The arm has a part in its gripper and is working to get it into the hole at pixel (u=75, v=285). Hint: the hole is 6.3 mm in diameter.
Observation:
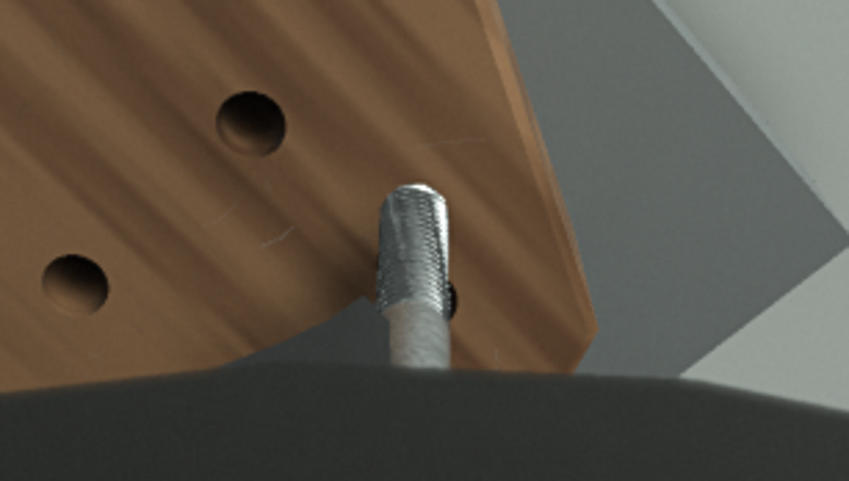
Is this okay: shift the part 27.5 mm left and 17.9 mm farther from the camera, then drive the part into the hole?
No. Swing the part's back end 2° left and 9° closer to the camera, pivoting on its tip. Then make that move, and guide it straight in.
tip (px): (414, 212)
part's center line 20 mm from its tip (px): (411, 340)
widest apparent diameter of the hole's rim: 69 px
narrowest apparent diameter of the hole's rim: 60 px
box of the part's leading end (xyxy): [381, 183, 447, 241]
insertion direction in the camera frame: [0.00, -0.43, 0.90]
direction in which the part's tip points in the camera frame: [0.01, -0.57, 0.82]
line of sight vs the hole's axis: 26°
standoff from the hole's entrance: 5.5 mm
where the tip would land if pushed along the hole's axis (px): (414, 191)
